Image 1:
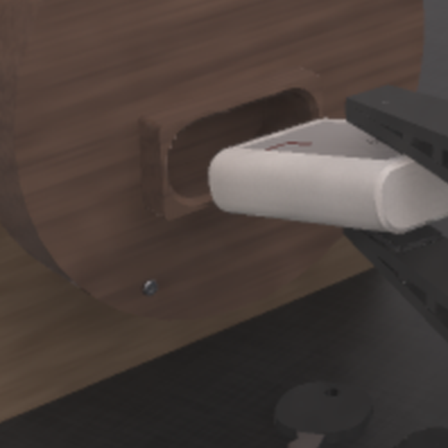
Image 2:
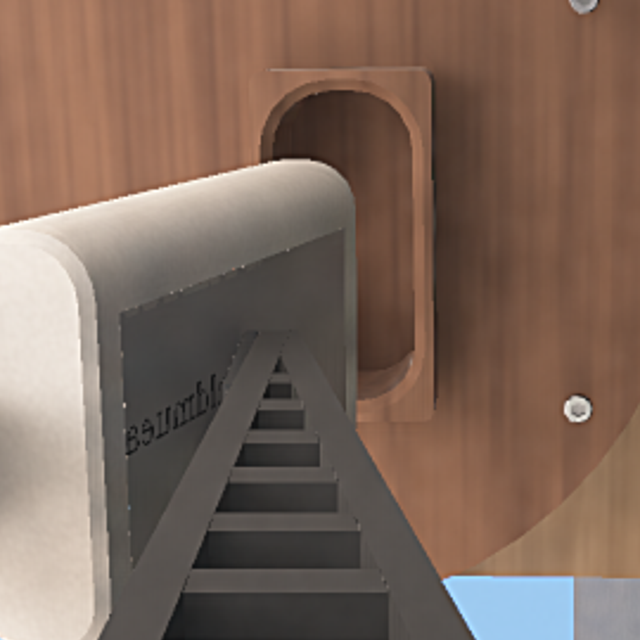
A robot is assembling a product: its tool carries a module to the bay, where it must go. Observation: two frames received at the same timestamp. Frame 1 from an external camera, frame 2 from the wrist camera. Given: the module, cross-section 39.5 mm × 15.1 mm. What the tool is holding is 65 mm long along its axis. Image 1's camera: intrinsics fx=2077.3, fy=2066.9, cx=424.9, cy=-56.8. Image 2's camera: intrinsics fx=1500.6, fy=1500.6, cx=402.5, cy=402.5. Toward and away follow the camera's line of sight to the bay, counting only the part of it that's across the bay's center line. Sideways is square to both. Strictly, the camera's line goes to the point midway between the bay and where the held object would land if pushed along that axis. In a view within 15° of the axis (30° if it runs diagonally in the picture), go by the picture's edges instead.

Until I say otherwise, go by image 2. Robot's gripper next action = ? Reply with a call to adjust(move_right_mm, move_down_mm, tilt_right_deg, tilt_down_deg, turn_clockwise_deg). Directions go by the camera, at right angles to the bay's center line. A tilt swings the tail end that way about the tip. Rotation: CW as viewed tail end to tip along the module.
adjust(3.0, -5.3, 15, -1, -1)
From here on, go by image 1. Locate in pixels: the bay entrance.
[245, 146]
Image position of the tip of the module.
[275, 164]
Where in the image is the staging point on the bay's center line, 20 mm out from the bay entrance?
[295, 170]
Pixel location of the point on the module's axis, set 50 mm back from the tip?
[407, 176]
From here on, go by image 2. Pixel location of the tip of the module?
[304, 314]
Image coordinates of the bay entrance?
[343, 251]
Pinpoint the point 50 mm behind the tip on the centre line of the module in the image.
[107, 410]
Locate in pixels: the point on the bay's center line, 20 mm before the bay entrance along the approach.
[326, 274]
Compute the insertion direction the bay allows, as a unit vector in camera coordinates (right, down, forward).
[0.07, -0.25, 0.97]
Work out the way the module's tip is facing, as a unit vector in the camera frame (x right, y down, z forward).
[0.33, -0.24, 0.91]
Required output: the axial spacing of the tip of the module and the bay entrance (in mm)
19.4 mm
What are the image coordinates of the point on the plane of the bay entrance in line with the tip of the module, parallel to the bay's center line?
[322, 288]
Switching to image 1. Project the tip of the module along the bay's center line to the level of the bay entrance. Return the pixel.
[227, 140]
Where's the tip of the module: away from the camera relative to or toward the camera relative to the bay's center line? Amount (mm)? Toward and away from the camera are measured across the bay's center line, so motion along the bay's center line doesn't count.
toward, 6.0 mm
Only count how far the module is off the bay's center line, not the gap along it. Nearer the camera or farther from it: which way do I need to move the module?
Farther from it.
